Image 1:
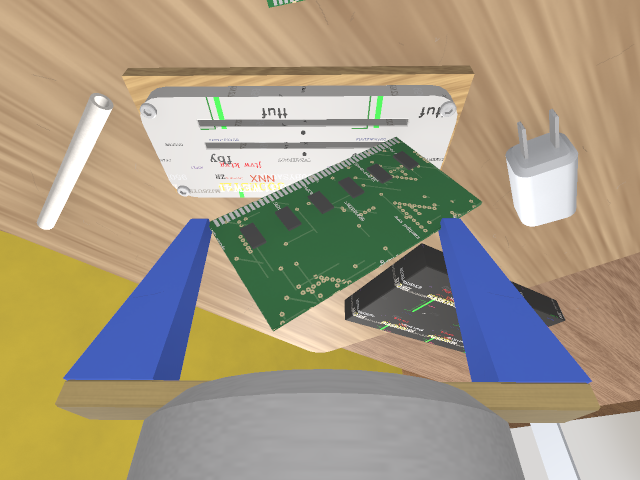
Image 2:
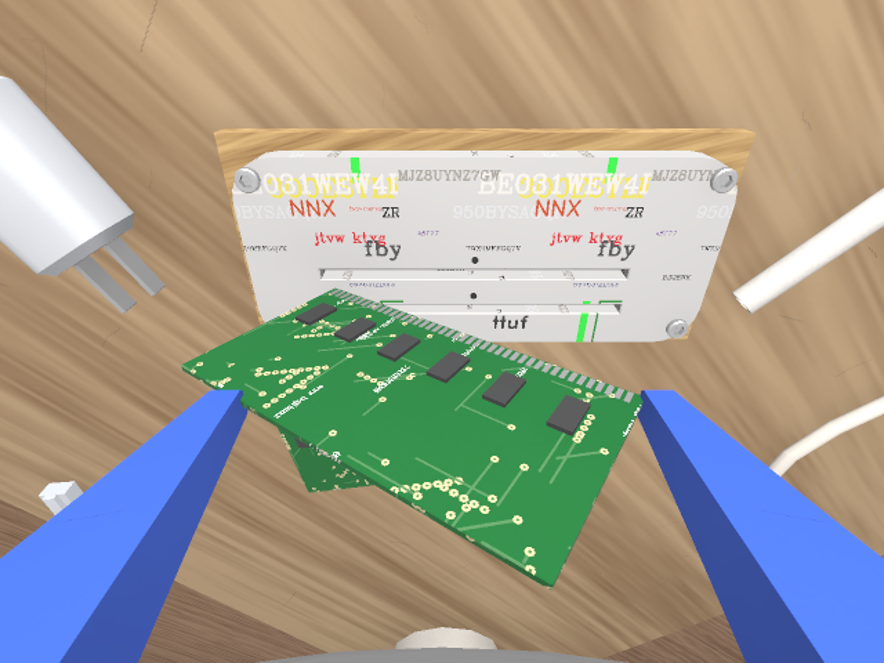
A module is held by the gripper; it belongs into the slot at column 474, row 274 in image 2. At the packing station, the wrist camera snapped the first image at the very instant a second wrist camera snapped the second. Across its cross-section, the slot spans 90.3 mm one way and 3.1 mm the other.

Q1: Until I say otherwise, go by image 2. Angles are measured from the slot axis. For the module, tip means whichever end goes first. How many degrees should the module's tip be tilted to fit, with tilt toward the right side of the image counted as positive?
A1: -34°
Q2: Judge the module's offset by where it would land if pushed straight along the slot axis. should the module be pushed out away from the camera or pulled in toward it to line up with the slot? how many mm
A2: pulled in toward the camera, 3.8 mm
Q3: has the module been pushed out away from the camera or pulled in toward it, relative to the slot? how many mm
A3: pushed out away from the camera, 3.8 mm
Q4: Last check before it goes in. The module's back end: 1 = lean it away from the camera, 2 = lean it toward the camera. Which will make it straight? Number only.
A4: 1
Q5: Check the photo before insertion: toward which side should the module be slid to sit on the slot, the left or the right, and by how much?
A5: The right, 4.7 mm
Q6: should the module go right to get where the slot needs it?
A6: yes
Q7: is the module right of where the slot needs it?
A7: no
